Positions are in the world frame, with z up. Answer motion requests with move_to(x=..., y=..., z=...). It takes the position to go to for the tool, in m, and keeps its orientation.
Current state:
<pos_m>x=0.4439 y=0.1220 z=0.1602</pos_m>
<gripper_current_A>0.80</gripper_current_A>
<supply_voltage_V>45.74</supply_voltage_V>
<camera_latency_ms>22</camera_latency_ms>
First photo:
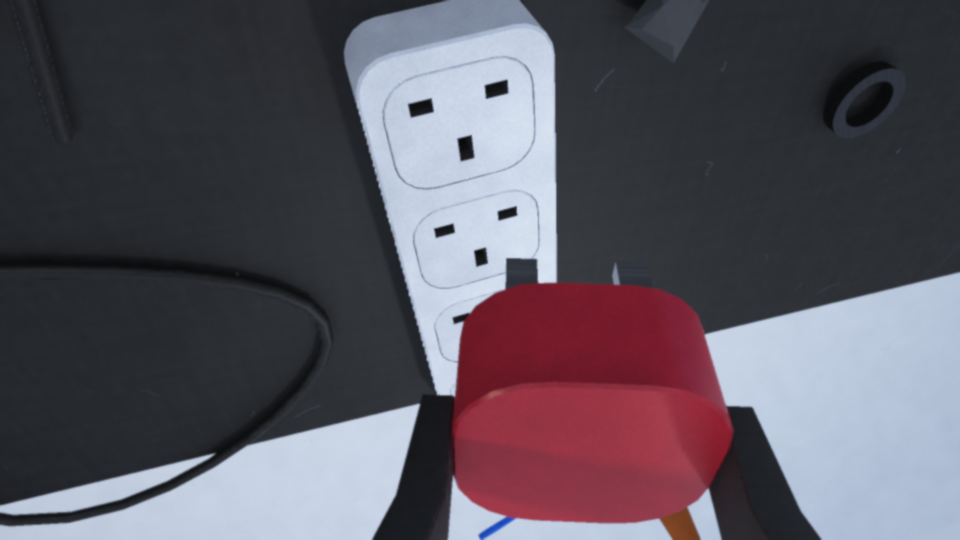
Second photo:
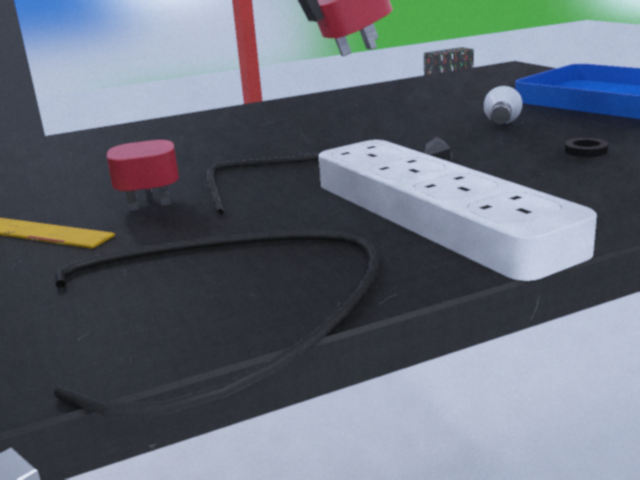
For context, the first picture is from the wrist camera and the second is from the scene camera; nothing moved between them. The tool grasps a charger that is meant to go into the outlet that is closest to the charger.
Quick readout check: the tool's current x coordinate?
0.4439 m
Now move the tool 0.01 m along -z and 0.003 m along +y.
move_to(x=0.4439, y=0.1250, z=0.1502)
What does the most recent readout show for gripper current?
0.80 A
